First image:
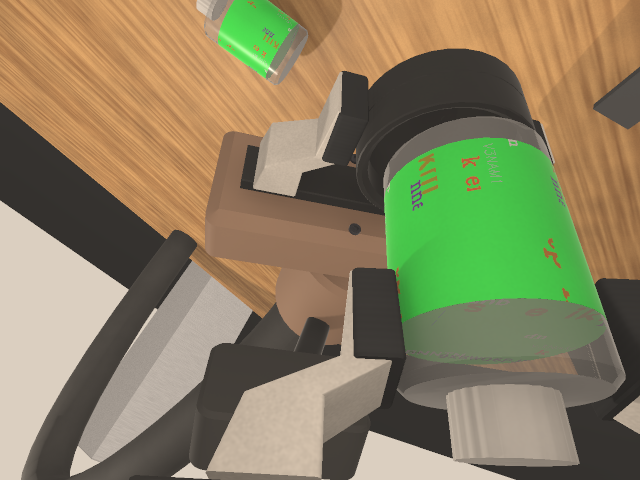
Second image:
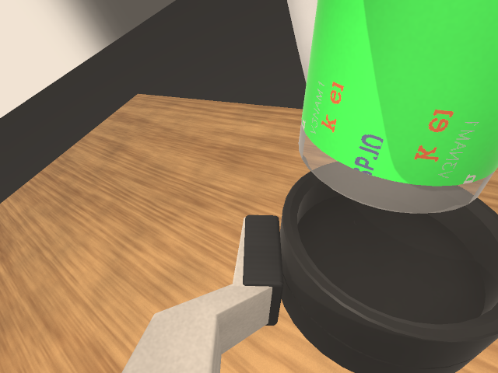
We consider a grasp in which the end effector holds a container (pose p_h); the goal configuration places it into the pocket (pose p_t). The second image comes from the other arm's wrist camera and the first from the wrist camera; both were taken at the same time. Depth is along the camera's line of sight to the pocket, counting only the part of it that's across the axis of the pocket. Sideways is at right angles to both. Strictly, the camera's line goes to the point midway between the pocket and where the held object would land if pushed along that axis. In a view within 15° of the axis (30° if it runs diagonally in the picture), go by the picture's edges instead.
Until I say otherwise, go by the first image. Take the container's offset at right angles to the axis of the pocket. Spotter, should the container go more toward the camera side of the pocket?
No
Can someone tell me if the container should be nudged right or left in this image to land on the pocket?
It should be nudged left.
